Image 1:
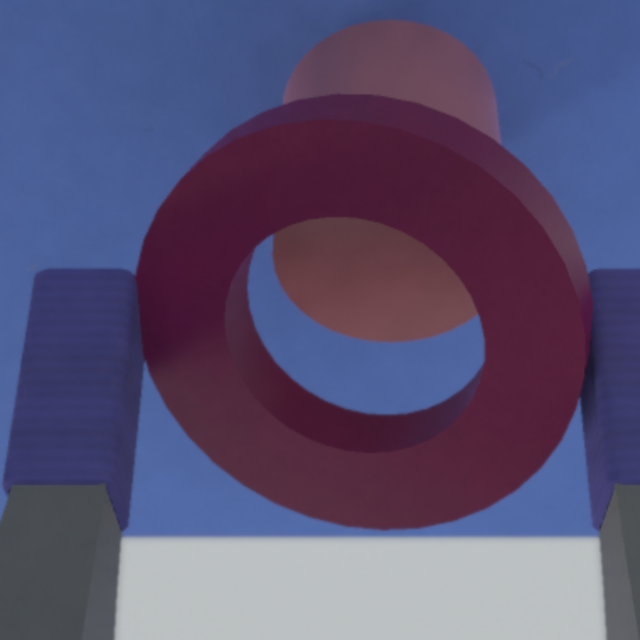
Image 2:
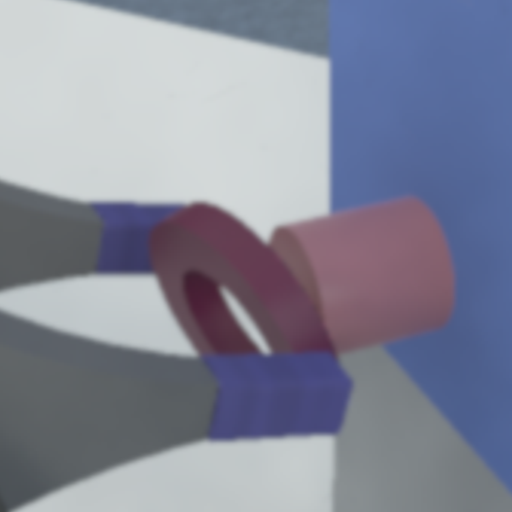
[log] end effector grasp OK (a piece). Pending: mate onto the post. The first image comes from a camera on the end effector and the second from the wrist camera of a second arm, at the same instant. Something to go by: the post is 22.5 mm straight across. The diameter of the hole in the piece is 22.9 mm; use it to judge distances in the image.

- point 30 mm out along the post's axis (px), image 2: (115, 337)
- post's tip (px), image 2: (295, 294)

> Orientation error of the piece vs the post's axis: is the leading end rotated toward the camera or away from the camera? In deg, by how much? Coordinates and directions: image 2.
away, 3 degrees

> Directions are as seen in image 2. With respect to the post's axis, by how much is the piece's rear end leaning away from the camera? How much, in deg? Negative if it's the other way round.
-3
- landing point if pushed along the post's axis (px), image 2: (300, 300)
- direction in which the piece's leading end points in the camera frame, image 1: [0.24, -0.46, 0.85]
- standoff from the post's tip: 7 mm
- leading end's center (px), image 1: (369, 305)
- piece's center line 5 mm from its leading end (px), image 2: (237, 327)
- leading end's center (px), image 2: (261, 310)
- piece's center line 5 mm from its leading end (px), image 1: (356, 331)

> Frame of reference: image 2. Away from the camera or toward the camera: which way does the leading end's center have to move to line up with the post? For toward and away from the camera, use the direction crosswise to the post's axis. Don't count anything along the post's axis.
away
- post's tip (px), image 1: (392, 255)
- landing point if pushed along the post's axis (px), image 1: (369, 256)
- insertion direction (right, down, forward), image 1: [0.00, -0.68, 0.73]

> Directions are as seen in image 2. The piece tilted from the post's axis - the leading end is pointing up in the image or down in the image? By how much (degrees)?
up, 20 degrees

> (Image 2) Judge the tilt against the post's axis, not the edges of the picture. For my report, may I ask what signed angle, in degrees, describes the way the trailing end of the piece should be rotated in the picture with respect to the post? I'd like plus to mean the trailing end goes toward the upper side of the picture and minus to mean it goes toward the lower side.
+20°

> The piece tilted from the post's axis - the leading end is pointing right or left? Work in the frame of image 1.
right
